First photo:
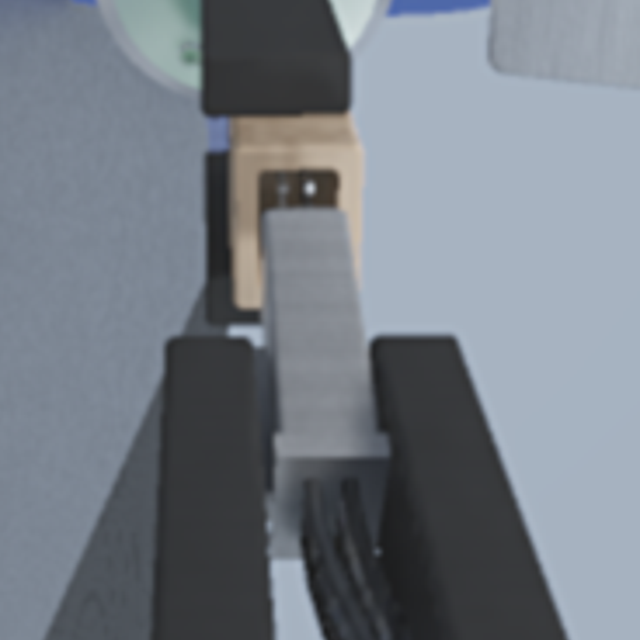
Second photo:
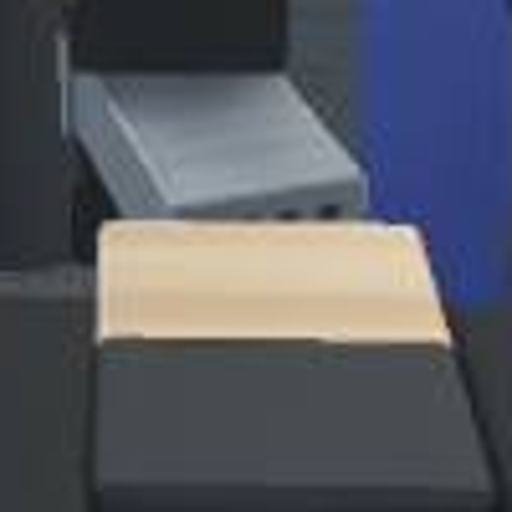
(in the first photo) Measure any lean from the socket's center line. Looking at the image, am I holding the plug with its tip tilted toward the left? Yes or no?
No
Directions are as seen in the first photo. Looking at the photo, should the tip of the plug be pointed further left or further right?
It should be pointed further left.
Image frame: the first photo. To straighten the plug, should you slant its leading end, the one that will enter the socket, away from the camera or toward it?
away
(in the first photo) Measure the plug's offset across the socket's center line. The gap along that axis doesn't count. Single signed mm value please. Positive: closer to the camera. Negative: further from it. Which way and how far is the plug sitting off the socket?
1.7
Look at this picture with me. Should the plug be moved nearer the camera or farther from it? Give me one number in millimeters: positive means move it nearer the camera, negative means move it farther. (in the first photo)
-1.7 mm
